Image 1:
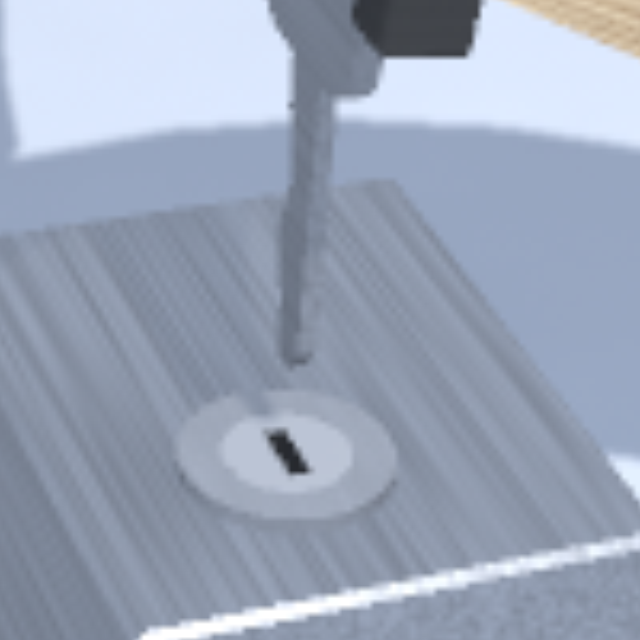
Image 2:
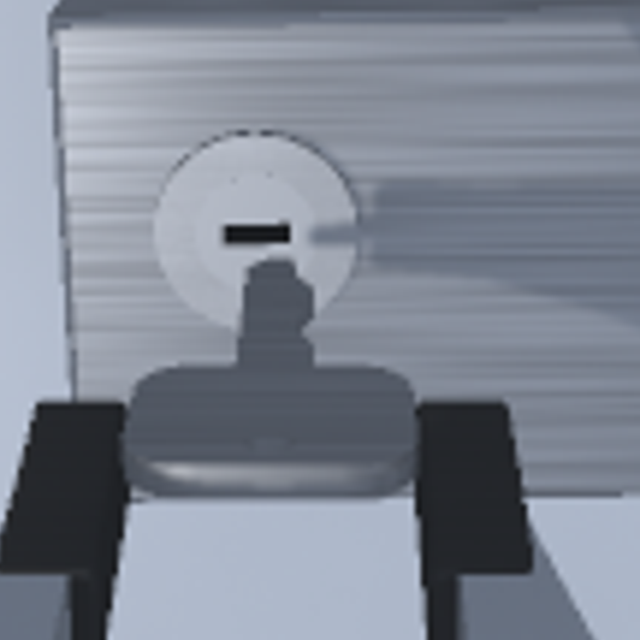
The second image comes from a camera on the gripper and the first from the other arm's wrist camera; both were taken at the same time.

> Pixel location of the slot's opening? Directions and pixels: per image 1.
(286, 452)
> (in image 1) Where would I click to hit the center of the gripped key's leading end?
(291, 360)
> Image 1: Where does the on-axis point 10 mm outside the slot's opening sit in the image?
(293, 367)
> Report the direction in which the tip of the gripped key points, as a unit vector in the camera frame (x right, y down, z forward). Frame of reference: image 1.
[-0.09, 0.87, 0.48]
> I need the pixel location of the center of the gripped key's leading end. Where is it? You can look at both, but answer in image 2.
(281, 266)
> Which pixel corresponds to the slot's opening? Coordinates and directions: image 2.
(256, 234)
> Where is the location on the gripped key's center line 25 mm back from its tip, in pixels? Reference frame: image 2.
(276, 347)
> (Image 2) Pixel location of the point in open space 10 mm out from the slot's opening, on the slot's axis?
(253, 261)
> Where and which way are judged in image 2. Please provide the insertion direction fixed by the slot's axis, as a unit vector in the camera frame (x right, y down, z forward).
[0.00, -0.35, 0.94]
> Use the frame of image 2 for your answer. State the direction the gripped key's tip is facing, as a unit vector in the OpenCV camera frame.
[0.00, -0.35, 0.94]
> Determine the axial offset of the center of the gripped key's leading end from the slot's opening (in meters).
0.0088
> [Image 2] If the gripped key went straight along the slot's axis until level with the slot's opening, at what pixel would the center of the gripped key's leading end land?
(283, 242)
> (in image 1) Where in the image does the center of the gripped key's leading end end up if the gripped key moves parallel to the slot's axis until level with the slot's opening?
(285, 434)
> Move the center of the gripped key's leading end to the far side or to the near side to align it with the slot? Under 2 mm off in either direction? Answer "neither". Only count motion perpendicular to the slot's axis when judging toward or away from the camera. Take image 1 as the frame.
near side
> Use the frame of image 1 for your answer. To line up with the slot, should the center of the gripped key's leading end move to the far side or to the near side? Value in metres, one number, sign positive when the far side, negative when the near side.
-0.0030
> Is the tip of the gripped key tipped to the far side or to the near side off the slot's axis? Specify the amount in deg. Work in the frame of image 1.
0°
